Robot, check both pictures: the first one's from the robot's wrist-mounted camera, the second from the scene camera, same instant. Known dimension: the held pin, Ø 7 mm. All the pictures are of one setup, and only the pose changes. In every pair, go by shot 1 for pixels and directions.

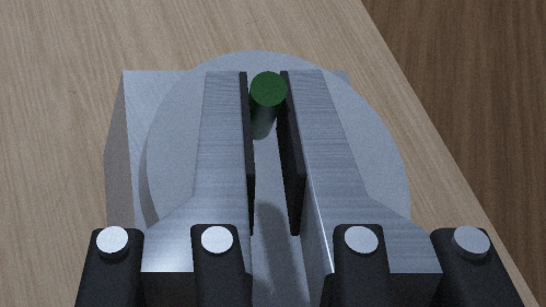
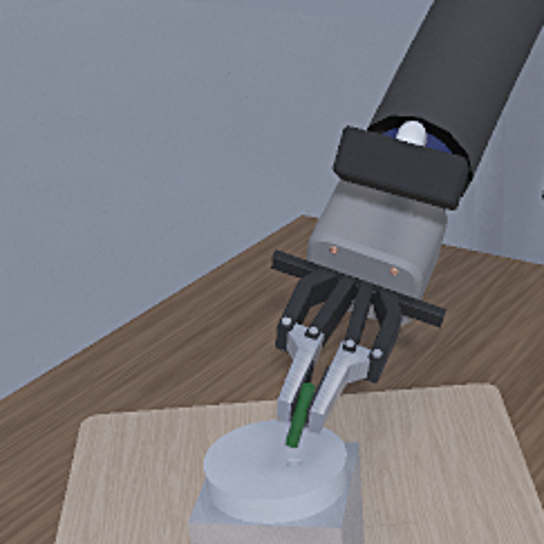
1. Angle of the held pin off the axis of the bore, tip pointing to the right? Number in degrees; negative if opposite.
+16
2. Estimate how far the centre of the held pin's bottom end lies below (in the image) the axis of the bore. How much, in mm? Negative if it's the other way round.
-1.8

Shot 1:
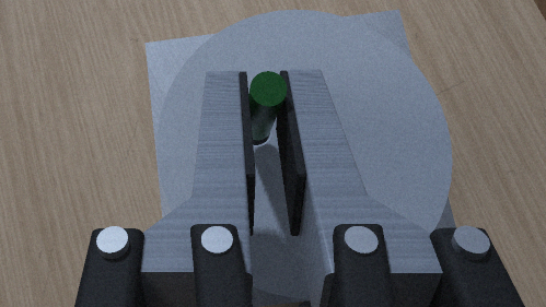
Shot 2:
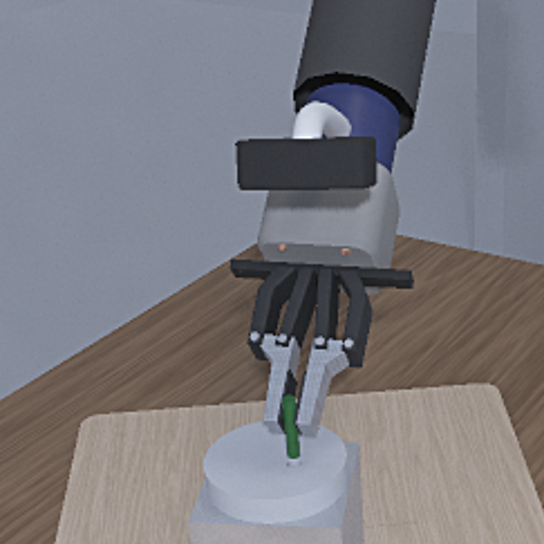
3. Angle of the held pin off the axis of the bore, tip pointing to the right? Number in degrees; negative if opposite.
0
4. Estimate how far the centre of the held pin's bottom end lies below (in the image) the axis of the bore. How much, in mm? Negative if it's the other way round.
0.0
